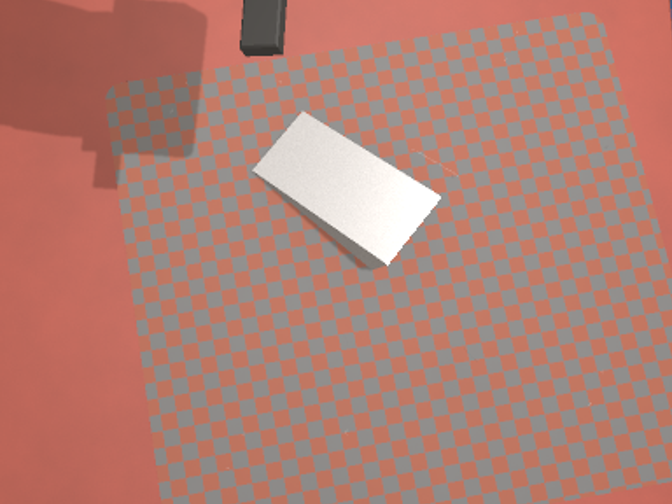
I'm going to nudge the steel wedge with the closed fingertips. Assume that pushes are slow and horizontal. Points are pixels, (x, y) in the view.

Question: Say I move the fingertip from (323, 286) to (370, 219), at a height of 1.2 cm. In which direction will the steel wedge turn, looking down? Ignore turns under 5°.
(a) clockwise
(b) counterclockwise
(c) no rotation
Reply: b
